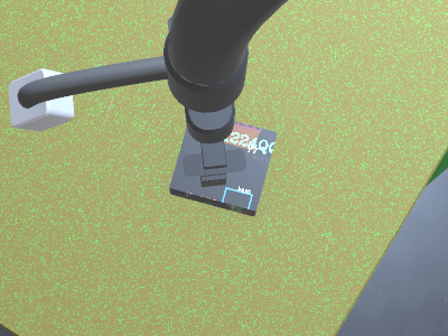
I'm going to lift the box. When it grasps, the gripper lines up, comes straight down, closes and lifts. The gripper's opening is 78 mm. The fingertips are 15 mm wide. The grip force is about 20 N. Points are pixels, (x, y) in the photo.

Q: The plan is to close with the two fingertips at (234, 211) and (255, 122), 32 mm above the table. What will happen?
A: The fingers miss it, and close on air.
